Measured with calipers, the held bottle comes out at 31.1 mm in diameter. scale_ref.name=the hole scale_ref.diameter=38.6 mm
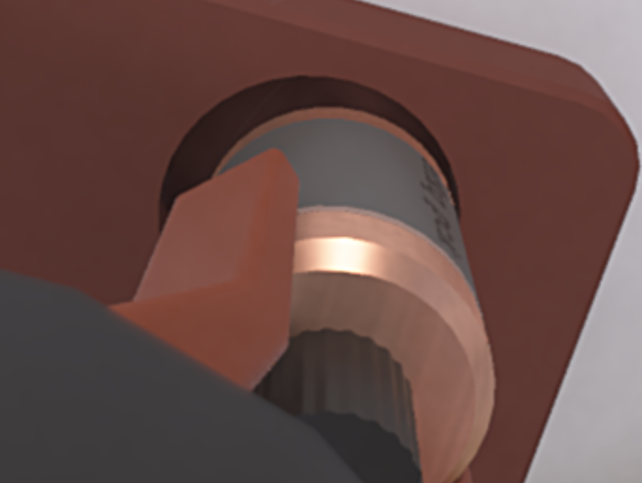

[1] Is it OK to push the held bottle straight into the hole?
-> Yes. It's lined up and straight, so push it straight in.
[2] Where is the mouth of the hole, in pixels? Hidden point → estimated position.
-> (309, 219)
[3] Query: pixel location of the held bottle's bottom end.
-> (328, 219)
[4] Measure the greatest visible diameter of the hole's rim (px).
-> 302 px
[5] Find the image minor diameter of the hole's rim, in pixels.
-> 276 px
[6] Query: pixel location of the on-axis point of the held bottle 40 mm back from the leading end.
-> (328, 422)
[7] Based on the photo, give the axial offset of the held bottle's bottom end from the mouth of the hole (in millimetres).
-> 3 mm
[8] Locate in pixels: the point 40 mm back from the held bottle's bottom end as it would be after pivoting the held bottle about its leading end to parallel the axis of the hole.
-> (328, 422)
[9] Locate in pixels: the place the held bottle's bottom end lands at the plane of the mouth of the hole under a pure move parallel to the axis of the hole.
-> (328, 209)
